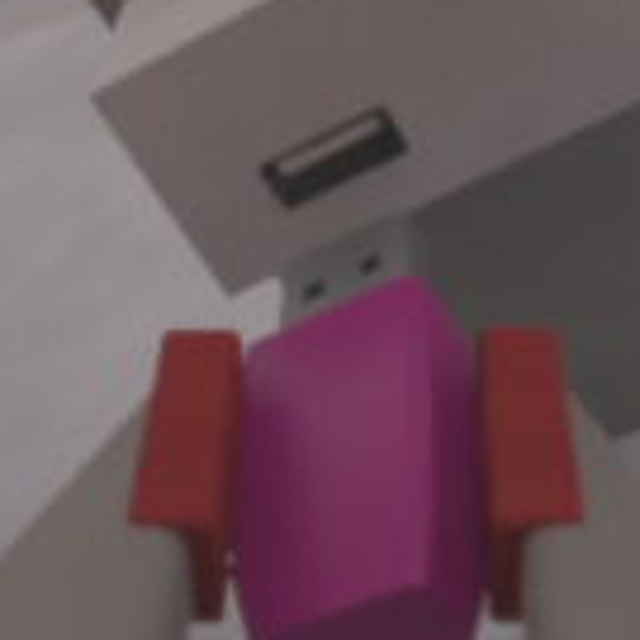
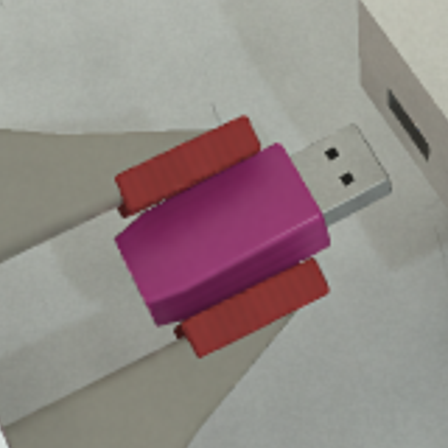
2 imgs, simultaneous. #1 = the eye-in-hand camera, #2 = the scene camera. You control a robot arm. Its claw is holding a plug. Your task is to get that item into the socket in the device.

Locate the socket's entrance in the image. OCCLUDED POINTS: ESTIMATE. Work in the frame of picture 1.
[333, 158]
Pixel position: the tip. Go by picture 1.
[354, 252]
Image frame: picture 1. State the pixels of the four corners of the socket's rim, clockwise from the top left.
[255, 167], [382, 103], [411, 150], [285, 212]
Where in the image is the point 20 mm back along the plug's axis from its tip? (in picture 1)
[357, 419]
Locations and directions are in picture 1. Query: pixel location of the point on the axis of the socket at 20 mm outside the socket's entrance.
[326, 281]
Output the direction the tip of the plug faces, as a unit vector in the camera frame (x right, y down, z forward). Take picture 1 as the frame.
[-0.02, -0.63, 0.78]
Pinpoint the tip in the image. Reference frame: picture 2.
[373, 156]
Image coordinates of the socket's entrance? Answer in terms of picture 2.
[408, 124]
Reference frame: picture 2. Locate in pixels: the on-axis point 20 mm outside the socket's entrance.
[294, 179]
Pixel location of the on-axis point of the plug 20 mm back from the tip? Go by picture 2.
[260, 216]
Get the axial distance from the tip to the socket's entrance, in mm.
5
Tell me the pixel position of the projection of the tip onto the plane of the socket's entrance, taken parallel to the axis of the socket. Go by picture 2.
[404, 142]
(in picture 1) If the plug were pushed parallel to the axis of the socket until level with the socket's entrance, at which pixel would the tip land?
[355, 220]
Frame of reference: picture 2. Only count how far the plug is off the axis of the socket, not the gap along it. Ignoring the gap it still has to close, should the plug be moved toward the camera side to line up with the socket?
Yes
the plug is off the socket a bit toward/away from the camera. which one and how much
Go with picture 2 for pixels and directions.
away, 6 mm
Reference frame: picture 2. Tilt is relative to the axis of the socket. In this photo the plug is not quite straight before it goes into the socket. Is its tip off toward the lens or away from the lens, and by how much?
Toward the lens, 8°
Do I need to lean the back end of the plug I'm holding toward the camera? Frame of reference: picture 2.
Yes.
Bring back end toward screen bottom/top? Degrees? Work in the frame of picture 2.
Toward screen top, 2°
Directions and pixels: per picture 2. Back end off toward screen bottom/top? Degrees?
Toward screen bottom, 2°
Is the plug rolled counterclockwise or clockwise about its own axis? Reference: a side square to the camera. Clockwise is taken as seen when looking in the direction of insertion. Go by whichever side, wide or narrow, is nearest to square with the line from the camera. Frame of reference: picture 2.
counterclockwise
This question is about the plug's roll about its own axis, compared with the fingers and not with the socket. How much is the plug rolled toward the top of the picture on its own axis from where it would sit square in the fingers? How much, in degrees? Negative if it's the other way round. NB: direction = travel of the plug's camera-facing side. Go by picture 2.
+29
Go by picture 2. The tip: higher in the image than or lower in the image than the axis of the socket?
lower
